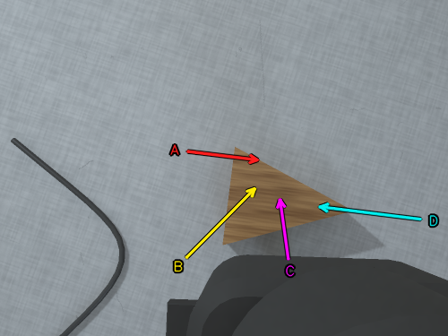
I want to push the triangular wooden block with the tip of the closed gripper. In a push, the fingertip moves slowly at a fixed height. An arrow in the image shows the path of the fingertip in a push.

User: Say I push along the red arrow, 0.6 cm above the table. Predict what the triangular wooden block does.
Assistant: It slides, and turns clockwise by about 30° (seen from above).
